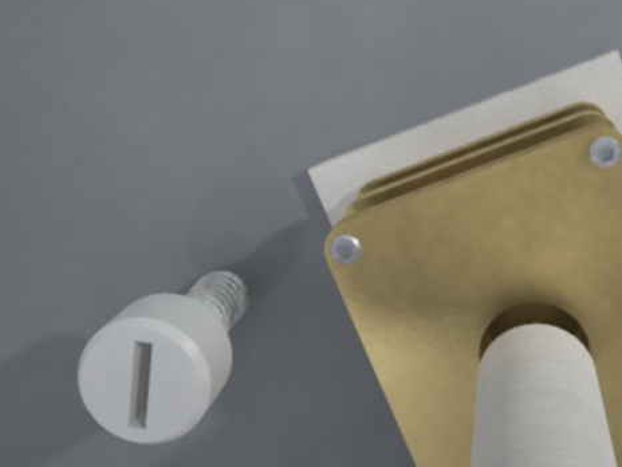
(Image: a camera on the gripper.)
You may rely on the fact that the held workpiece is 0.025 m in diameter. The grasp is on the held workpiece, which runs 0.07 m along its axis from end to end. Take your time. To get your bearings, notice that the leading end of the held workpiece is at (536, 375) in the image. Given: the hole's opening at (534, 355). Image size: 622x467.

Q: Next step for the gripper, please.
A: It's lined up and straight, so slide it straight in.
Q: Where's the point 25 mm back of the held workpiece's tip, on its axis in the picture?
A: (542, 456)
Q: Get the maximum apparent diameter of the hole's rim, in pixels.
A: 112 px
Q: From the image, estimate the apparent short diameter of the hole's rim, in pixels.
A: 105 px
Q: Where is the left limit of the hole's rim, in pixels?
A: (479, 359)
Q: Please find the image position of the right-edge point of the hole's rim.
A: (591, 352)
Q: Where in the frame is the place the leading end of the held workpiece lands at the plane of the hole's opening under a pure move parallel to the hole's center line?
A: (535, 355)
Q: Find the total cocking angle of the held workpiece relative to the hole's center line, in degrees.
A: 0°
